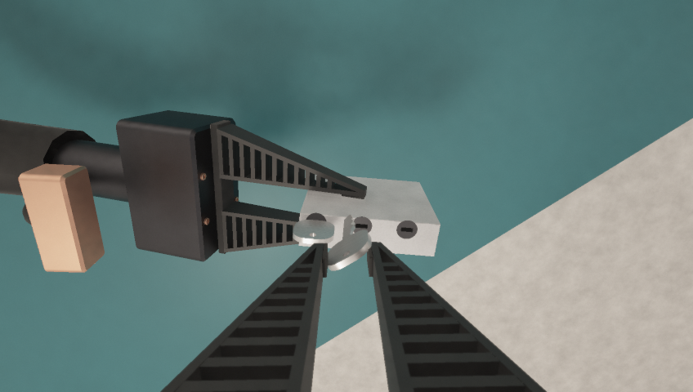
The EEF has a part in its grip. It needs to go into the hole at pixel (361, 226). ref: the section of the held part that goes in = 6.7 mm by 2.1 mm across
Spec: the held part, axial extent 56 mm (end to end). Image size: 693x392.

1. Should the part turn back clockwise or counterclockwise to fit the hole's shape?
clockwise
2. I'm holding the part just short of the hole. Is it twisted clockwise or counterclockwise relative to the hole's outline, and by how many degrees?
Counterclockwise, 37 degrees.
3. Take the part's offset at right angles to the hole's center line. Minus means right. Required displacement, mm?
-6.9 mm
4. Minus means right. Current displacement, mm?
6.9 mm
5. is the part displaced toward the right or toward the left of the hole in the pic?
toward the left
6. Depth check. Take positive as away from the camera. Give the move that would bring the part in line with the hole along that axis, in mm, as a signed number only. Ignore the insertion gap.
+7.6
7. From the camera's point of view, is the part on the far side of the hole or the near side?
The near side
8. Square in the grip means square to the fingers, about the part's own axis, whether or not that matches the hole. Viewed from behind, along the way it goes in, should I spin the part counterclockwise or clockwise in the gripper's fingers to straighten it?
clockwise
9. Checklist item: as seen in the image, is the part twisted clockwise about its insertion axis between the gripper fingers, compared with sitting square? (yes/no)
No
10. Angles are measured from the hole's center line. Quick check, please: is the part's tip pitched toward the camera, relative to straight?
No
